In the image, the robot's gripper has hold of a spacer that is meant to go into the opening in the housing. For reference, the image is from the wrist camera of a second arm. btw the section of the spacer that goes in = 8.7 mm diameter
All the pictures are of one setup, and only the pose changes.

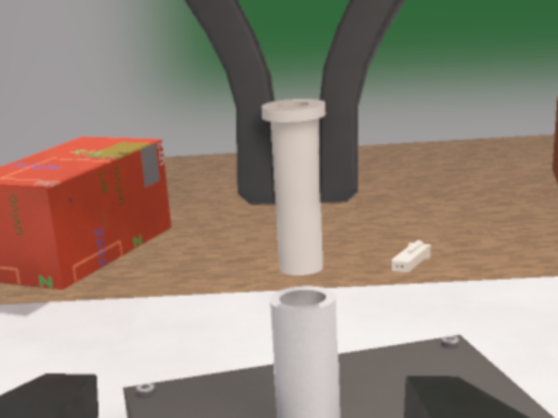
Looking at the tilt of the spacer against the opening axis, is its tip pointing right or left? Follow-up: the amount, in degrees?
0°
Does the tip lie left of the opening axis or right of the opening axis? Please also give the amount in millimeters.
0.0 mm
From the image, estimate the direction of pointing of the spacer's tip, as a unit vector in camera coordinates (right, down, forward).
[0.06, 0.89, 0.46]
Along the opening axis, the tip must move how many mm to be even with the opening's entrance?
6.4 mm

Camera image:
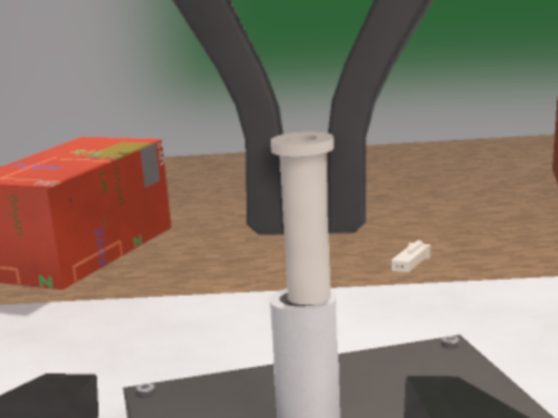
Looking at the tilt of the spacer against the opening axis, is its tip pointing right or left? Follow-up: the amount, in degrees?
0°
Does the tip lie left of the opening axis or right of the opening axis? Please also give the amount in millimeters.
Right, 1.3 mm
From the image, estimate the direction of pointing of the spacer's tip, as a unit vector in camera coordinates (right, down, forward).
[0.06, 0.89, 0.46]
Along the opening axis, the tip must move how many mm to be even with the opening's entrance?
0.1 mm

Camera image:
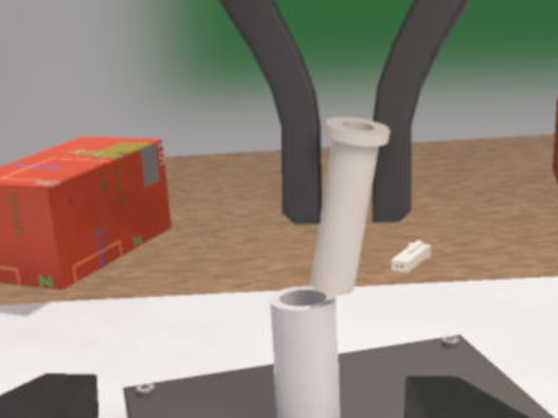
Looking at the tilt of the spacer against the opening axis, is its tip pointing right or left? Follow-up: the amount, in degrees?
Left, 10°
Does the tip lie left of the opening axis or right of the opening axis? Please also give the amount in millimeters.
Right, 6.0 mm
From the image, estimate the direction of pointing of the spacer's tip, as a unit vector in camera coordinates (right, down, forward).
[-0.11, 0.85, 0.51]
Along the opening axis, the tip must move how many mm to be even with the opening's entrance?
3.4 mm

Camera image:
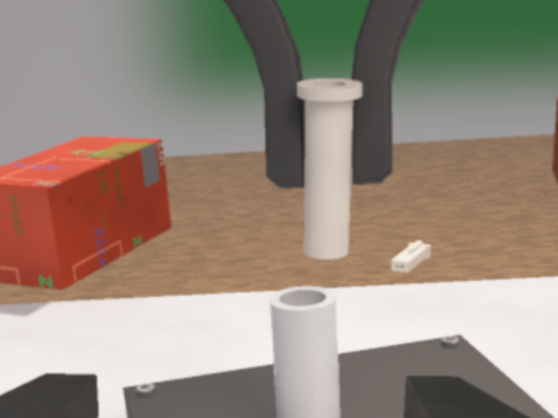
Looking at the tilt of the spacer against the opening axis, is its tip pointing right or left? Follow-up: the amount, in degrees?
Left, 3°
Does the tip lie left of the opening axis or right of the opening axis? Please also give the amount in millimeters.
Right, 5.1 mm
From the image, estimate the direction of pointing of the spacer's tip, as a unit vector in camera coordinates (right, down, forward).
[0.01, 0.88, 0.47]
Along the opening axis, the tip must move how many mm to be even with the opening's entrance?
10.1 mm

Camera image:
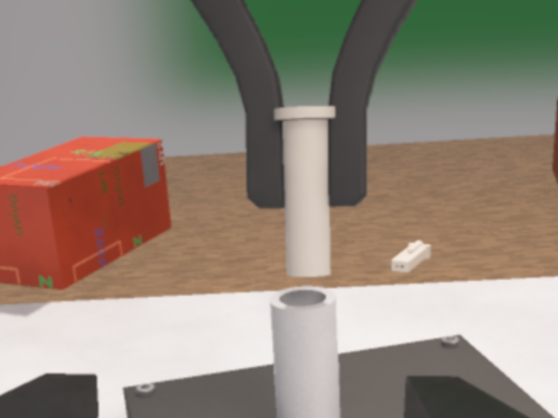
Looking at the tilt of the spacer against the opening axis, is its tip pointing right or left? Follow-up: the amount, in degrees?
Left, 1°
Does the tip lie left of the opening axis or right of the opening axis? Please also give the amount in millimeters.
Right, 1.4 mm
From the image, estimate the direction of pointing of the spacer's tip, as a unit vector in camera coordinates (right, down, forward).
[0.03, 0.97, 0.24]
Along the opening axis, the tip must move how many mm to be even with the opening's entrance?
5.4 mm

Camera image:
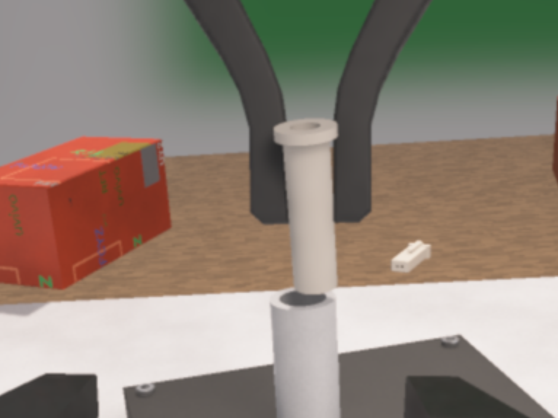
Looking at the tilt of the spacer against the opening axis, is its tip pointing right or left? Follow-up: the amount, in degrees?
Right, 1°
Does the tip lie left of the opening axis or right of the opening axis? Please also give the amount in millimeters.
Right, 2.7 mm
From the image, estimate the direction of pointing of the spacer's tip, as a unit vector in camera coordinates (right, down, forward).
[0.09, 0.87, 0.49]
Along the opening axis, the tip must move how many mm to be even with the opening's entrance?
2.8 mm

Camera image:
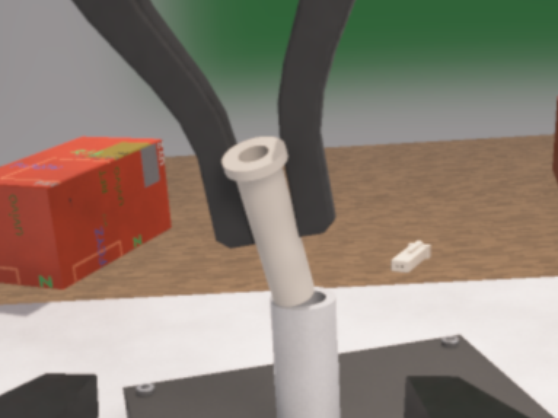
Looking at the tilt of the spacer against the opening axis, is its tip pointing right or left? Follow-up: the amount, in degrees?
Right, 11°
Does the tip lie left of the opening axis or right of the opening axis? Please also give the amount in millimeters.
Left, 1.9 mm
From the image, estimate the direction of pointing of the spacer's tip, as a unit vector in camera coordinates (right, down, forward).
[0.25, 0.71, 0.66]
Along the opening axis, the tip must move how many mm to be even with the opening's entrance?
1.5 mm

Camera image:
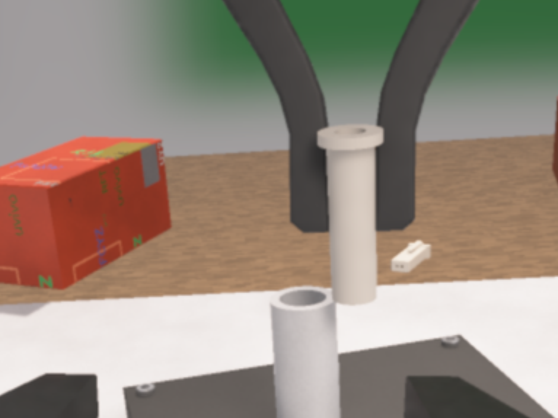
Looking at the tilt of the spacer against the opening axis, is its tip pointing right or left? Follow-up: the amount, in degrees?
0°
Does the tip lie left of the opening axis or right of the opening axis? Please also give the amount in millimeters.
Right, 10.2 mm
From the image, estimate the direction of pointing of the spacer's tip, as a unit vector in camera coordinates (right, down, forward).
[0.07, 0.88, 0.46]
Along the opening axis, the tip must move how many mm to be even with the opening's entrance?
2.6 mm
